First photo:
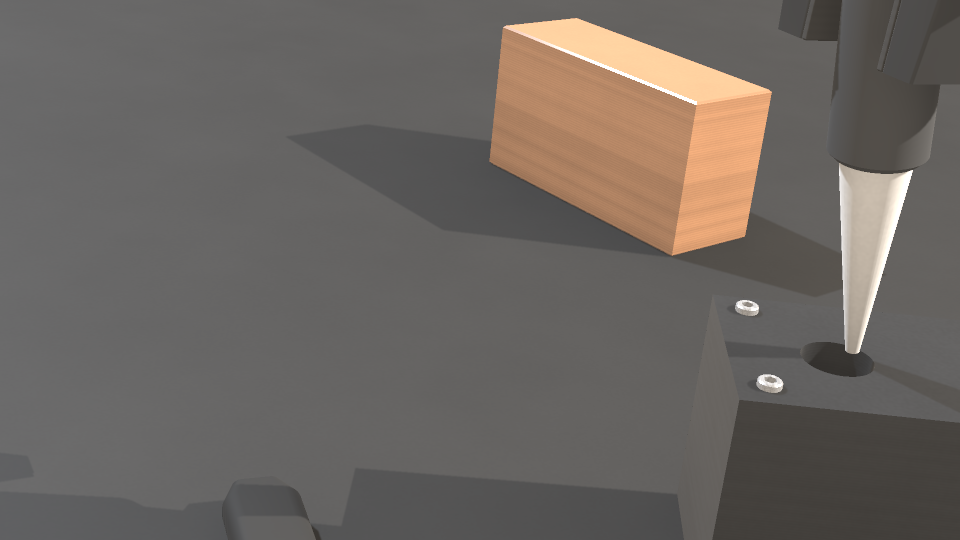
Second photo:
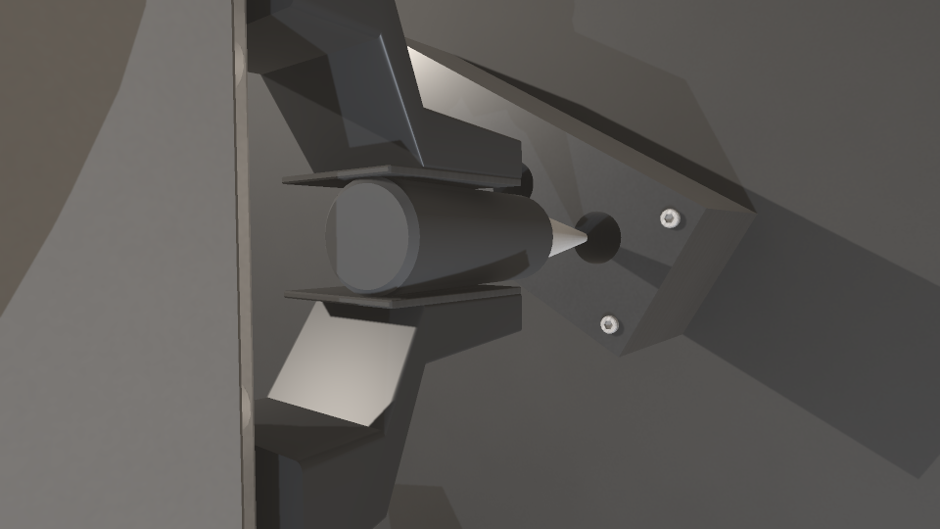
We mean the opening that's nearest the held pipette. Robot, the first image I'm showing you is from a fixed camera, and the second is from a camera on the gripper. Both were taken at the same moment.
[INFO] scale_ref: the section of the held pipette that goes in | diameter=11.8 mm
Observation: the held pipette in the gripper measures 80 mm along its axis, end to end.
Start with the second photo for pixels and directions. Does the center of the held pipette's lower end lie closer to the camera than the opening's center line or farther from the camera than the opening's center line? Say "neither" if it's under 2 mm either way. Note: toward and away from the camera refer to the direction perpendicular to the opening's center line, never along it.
Farther
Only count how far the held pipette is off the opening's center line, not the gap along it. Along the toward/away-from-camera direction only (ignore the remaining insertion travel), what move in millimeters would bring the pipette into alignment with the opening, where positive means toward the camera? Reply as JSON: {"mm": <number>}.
{"mm": 2.9}
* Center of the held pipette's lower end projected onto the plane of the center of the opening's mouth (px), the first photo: (850, 356)
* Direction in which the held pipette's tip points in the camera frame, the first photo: [0.02, 0.89, 0.46]
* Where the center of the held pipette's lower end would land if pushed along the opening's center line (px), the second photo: (585, 237)
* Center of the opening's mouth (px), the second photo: (596, 237)
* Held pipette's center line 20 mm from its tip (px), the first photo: (865, 244)
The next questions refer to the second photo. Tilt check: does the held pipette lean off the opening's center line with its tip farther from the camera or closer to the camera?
Farther
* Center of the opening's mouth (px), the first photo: (837, 358)
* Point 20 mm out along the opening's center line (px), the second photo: (553, 238)
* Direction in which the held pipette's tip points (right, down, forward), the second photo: [0.51, -0.03, 0.86]
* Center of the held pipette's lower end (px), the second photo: (582, 237)
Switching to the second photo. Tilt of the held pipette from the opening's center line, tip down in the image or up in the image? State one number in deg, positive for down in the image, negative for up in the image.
0
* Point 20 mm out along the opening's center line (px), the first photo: (861, 250)
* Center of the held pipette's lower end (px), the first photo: (852, 350)
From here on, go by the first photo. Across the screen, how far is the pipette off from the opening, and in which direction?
2.0 mm to the right
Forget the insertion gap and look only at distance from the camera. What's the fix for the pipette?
Move it toward the camera.
